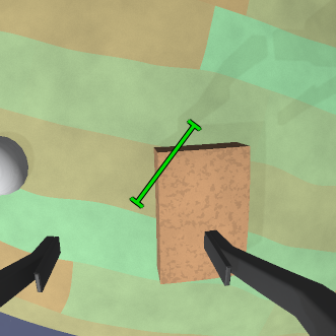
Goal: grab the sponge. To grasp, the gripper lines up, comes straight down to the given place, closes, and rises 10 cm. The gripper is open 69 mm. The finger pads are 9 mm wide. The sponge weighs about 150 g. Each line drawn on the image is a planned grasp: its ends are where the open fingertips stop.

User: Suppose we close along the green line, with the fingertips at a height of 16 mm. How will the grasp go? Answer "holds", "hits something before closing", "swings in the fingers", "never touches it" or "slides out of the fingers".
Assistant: slides out of the fingers
